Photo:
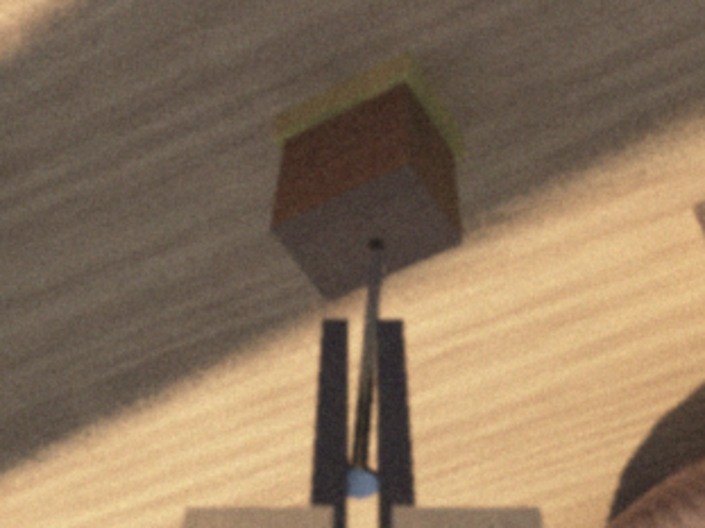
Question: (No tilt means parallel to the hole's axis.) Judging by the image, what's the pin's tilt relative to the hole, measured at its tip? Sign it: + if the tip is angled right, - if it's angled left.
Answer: 3°
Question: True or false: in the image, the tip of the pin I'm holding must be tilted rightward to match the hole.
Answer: False
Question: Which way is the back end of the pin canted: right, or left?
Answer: It's canted left.
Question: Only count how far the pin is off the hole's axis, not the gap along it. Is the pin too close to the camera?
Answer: Yes.
